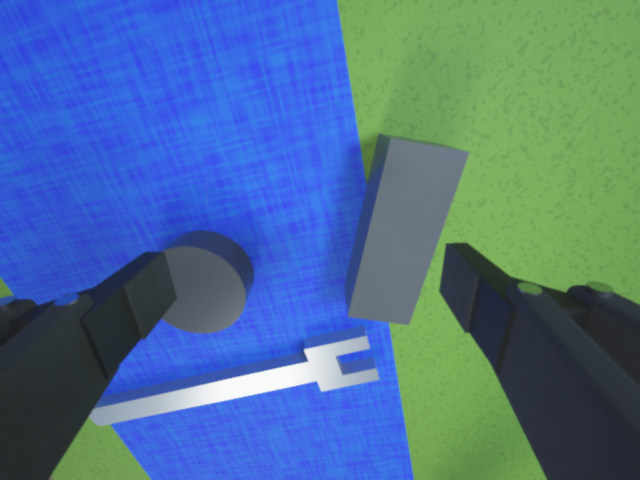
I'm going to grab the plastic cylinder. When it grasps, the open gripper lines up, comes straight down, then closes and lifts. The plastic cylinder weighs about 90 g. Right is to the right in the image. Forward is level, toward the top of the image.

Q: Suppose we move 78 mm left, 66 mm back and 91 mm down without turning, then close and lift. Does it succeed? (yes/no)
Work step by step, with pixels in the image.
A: Open fingertips: (140, 290) and (268, 287)
Their height above the table: 15 mm
Way in: clear.
The fingers overlap it by 12 mm from their tips.
Width at the pads: 68 mm
Once gripped, the pads press on it head-on.
Weight: about 90 g
Center of mass: (201, 282), 5 mm horizontally from the middle of where it's gripped
The pads can hold that.
Answer: yes

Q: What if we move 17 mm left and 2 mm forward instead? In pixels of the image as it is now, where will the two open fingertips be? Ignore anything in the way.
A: (121, 268) and (392, 261)

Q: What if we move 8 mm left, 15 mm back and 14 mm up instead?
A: (135, 338) and (425, 331)
